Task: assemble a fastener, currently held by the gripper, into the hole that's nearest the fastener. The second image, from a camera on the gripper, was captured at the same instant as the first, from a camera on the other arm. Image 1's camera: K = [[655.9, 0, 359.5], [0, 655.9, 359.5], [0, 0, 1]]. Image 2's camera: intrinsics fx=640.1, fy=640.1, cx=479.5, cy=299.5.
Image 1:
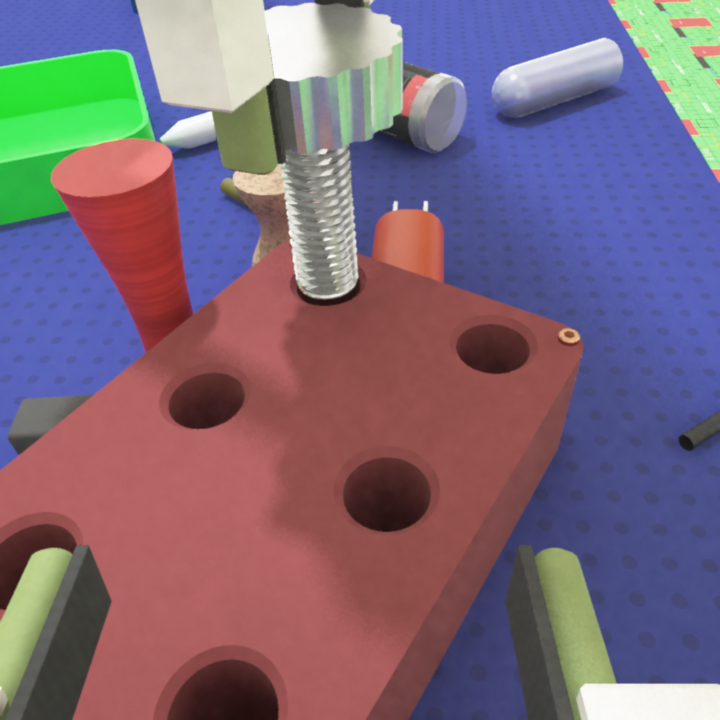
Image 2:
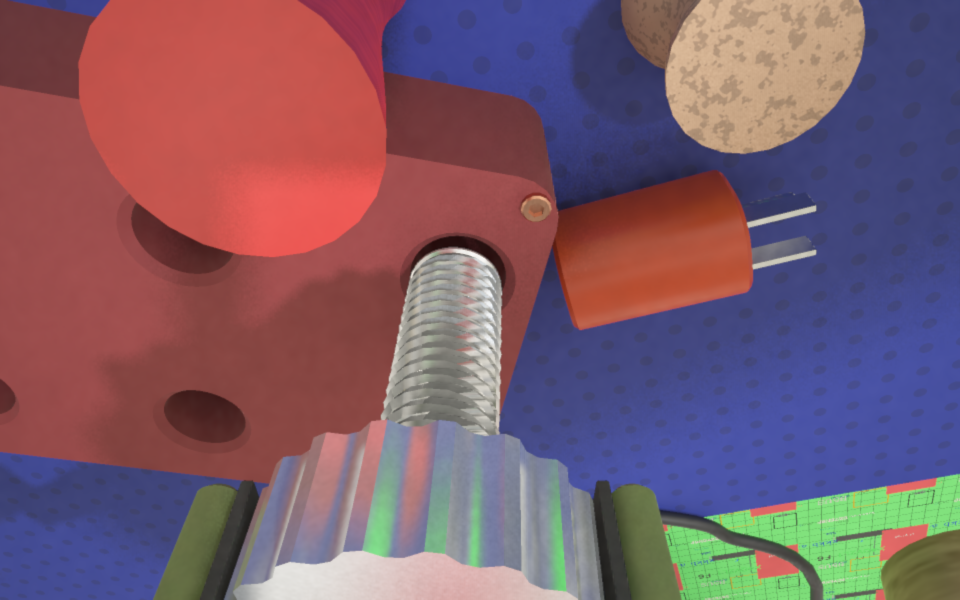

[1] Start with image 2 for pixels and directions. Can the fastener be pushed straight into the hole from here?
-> Yes. It's lined up and straight, so guide it straight in.
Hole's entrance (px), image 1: (328, 281)
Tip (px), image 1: (327, 280)
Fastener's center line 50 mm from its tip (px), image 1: (312, 134)
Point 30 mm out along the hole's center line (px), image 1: (319, 198)
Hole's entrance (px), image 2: (457, 281)
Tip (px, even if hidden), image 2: (455, 283)
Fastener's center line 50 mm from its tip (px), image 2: (434, 482)
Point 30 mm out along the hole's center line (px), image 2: (451, 382)
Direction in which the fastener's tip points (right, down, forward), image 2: [0.04, -0.63, 0.77]
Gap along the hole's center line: 0.5 mm
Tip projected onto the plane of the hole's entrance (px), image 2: (455, 281)
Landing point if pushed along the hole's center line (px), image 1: (327, 282)
